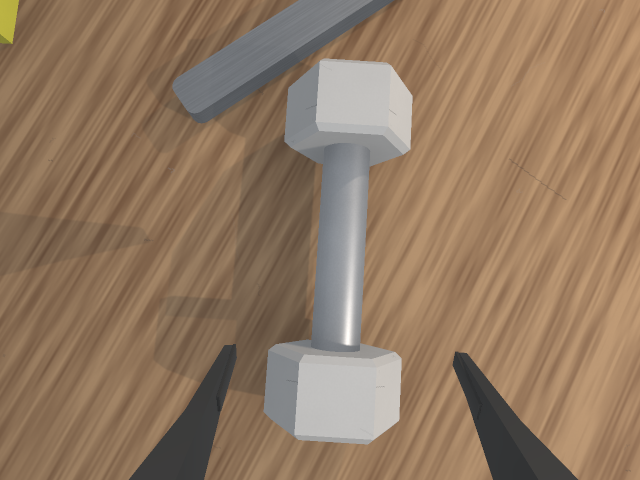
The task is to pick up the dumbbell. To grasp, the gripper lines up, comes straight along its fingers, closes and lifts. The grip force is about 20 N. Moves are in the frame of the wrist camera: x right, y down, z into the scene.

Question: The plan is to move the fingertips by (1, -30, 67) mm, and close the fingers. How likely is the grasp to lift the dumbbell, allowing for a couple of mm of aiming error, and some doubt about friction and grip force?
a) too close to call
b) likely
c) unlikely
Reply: c
